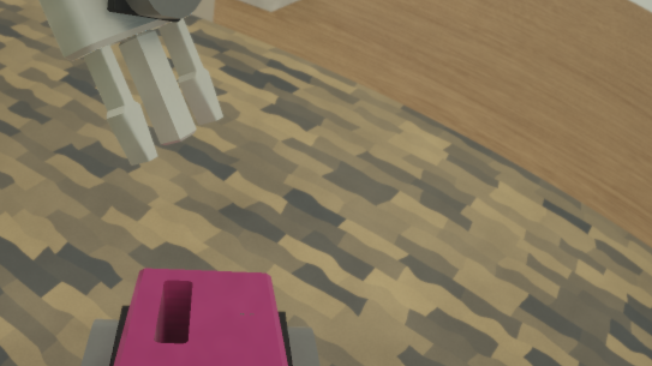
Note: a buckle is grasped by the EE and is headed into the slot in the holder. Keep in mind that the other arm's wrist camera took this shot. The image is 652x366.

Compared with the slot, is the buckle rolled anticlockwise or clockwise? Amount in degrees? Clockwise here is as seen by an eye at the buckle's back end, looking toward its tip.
37.2° clockwise
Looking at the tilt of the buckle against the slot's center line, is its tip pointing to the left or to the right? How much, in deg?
23.4° right
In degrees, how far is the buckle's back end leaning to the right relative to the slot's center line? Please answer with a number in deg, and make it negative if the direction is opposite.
-23.4
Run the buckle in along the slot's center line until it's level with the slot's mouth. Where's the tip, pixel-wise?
(176, 295)
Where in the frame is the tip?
(179, 139)
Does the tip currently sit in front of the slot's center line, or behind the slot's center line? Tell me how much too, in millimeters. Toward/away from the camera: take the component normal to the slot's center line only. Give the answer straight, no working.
5.4 mm behind
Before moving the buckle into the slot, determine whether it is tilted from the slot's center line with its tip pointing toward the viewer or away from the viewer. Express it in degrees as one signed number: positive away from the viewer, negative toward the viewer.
-2.5
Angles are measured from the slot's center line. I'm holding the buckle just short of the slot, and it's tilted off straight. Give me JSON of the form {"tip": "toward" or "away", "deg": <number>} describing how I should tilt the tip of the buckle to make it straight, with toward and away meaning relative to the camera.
{"tip": "away", "deg": 2.5}
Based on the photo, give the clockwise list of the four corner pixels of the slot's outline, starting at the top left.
(164, 279), (192, 281), (187, 344), (153, 342)
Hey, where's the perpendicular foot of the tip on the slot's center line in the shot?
(177, 146)
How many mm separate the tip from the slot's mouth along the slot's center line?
29.6 mm
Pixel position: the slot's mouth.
(175, 308)
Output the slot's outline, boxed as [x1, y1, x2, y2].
[153, 279, 192, 344]
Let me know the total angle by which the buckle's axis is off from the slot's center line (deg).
23.6
